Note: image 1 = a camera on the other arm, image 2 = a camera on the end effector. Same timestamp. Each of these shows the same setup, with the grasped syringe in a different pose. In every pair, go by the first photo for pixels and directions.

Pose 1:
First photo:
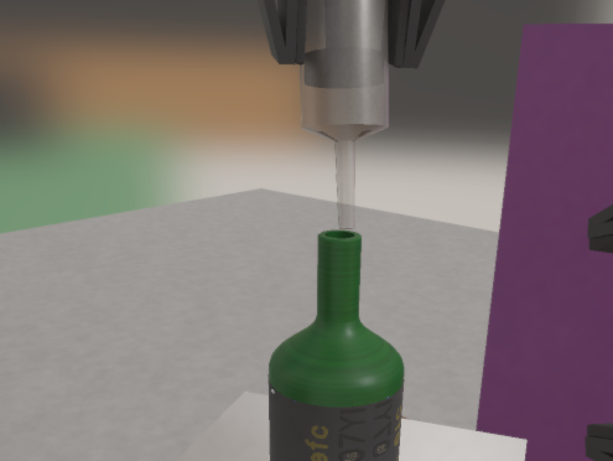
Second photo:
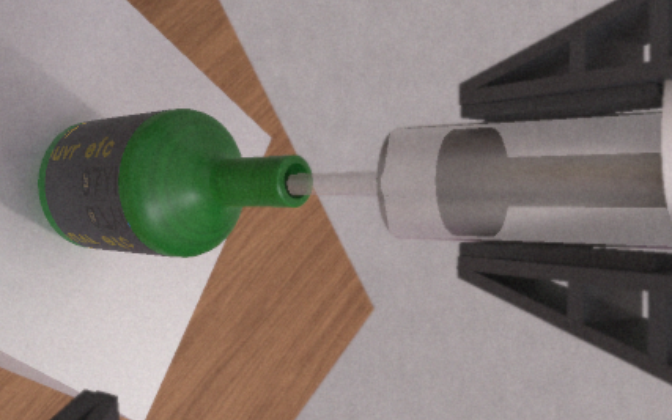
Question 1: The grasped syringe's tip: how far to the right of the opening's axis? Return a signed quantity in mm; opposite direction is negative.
1.6

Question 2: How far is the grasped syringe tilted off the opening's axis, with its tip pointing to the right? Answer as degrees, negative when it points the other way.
3

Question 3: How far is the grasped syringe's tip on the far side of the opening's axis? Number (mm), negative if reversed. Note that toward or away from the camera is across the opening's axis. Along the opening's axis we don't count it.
-3.4

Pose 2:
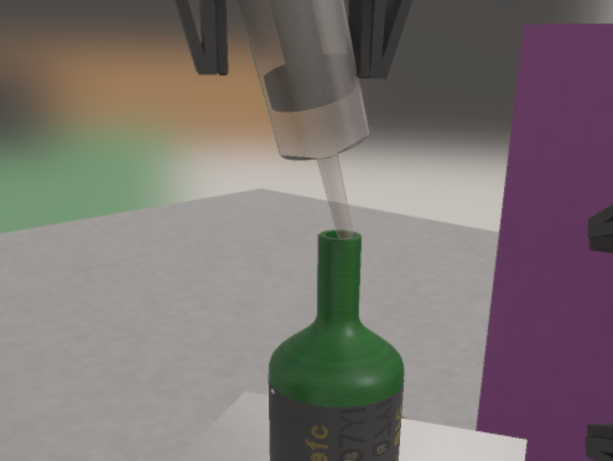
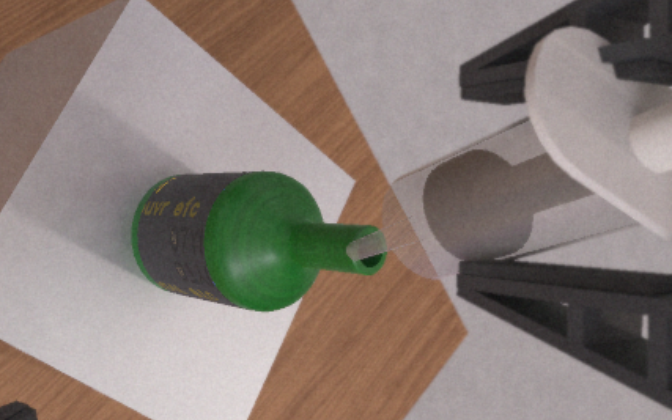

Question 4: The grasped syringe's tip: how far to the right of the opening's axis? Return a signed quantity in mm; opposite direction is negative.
1.5

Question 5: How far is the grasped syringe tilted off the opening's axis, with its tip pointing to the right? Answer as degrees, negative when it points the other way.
14

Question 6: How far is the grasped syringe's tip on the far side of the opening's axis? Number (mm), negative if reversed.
-5.9

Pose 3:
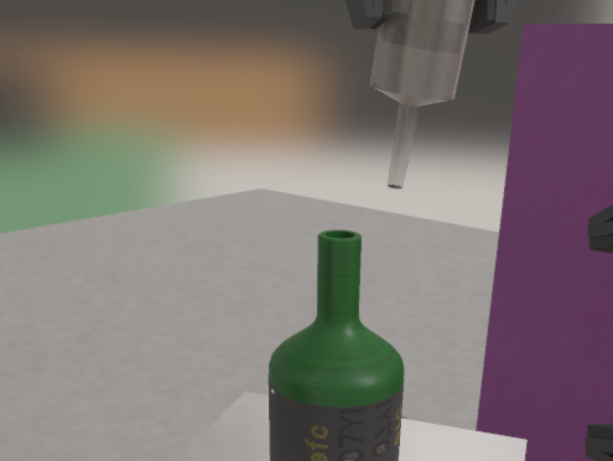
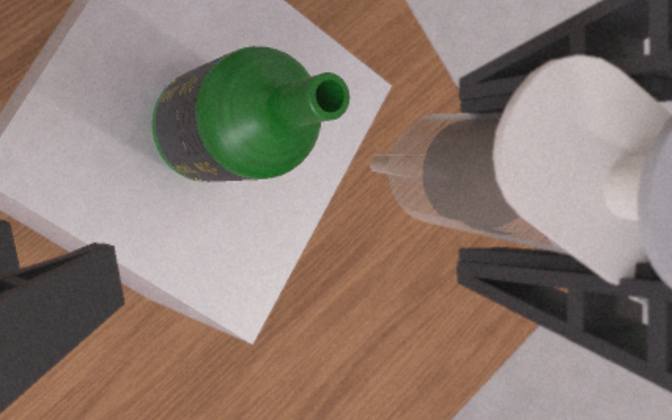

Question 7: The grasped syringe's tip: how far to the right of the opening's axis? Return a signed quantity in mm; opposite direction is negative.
13.3

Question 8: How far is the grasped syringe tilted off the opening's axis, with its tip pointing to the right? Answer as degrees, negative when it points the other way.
-7

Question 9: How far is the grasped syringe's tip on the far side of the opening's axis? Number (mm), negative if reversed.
9.8
